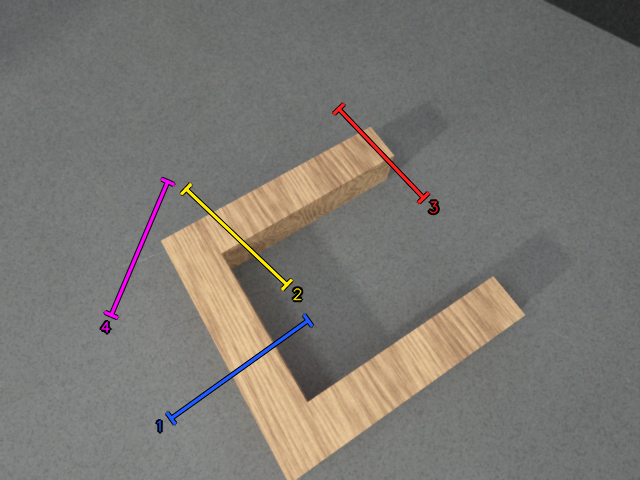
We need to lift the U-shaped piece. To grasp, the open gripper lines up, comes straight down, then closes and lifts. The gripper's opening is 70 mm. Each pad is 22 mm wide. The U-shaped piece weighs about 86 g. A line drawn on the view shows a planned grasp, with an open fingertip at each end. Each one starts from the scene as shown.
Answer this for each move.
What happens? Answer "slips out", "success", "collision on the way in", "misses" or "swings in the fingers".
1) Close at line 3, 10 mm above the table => success
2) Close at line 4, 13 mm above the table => misses
